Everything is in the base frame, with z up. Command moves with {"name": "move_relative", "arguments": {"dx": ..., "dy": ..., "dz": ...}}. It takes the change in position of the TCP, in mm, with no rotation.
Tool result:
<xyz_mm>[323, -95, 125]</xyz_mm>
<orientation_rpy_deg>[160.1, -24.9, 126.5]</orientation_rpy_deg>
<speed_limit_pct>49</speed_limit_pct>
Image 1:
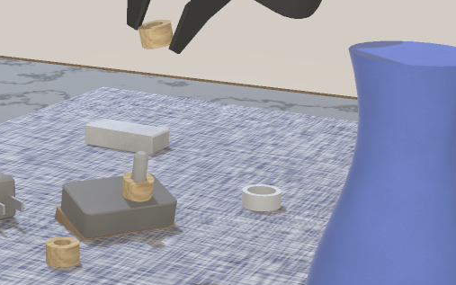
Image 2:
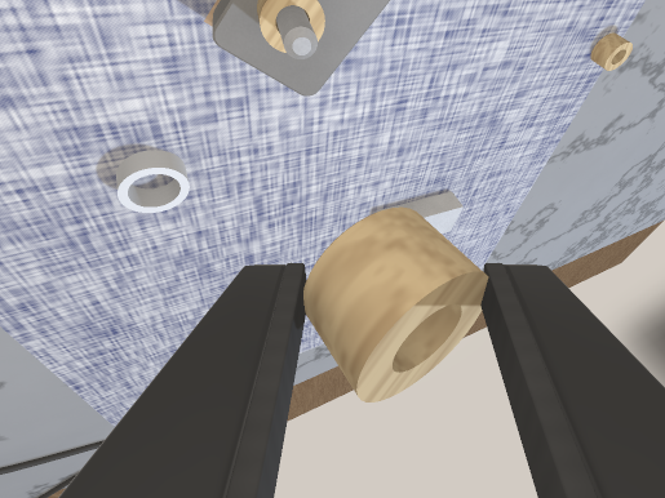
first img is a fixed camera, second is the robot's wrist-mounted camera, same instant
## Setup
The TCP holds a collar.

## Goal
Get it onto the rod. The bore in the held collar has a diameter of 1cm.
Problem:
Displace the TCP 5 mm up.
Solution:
{"name": "move_relative", "arguments": {"dx": 0, "dy": 0, "dz": 5}}
